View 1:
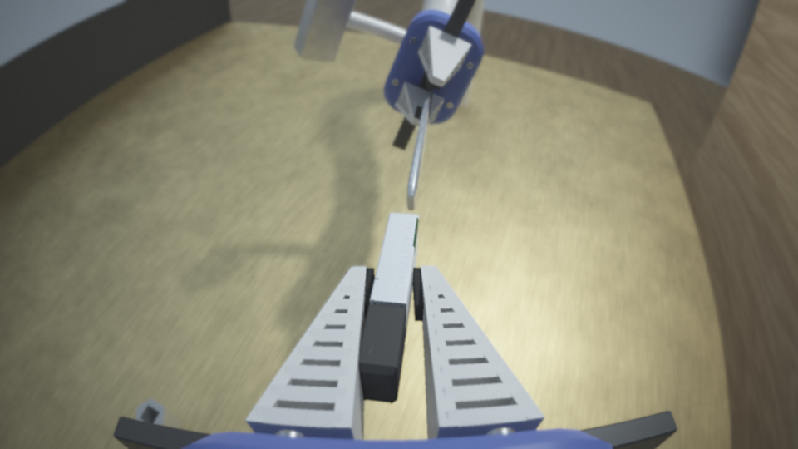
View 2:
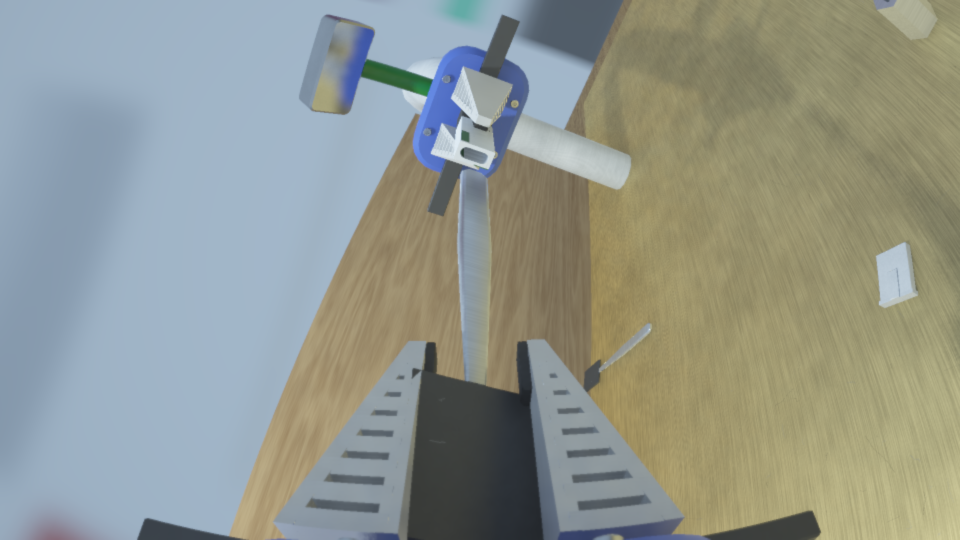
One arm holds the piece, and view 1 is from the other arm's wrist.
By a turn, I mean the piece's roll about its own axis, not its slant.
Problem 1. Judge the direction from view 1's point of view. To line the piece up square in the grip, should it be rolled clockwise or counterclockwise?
Clockwise

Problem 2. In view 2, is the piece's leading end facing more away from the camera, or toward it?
Away

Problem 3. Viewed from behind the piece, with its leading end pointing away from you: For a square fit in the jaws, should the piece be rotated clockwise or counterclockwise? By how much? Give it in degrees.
Counterclockwise, 21°
